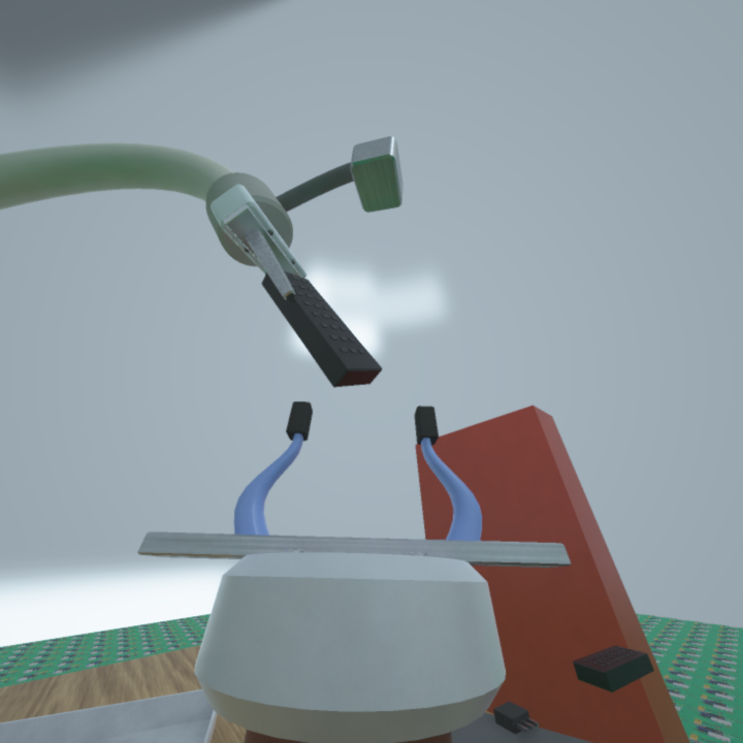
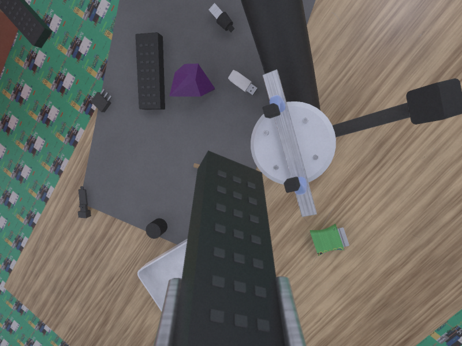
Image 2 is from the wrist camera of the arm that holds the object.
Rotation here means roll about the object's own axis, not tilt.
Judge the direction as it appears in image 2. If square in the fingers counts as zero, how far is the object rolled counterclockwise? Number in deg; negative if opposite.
-28
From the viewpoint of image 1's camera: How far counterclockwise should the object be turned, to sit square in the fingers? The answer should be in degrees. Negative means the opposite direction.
-28
